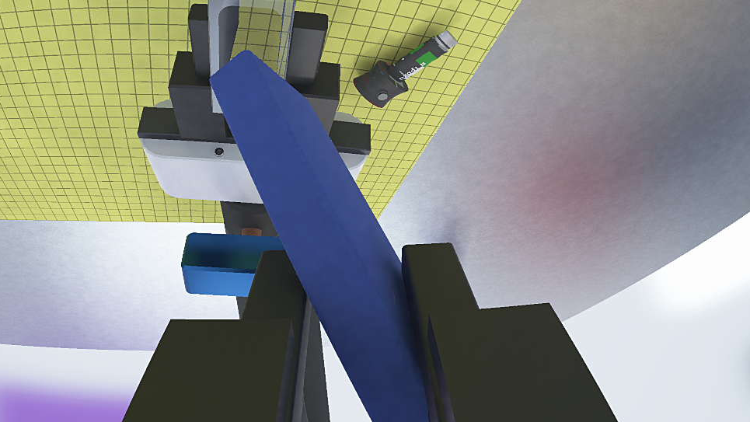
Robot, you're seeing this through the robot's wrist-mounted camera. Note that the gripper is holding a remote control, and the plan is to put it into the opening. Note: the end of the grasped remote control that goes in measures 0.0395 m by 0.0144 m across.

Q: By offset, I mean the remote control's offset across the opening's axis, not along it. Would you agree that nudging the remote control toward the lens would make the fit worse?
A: No
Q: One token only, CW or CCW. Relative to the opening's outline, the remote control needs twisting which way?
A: CW
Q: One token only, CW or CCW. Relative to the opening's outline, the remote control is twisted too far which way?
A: CCW
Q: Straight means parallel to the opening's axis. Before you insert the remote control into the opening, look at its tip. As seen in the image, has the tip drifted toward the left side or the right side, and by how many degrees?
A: The left side, 26 degrees
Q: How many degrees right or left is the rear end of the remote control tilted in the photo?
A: 26° right.
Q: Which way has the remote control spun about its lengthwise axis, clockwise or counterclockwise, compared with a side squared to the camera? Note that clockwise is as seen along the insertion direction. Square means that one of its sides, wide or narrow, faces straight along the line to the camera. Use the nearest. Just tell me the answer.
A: Counterclockwise
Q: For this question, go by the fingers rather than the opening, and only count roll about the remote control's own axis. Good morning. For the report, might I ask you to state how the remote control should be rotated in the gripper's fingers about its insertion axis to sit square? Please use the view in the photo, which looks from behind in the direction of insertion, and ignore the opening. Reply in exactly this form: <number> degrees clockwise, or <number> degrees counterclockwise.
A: 23 degrees clockwise
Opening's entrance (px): (248, 63)
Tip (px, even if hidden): (262, 90)
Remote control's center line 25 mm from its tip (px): (294, 151)
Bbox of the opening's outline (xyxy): [218, 5, 283, 111]
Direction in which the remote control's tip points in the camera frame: [-0.46, -0.83, 0.32]
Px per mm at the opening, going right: 3.1
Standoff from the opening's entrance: 9 mm
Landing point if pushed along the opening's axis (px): (265, 70)
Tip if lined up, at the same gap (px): (244, 82)
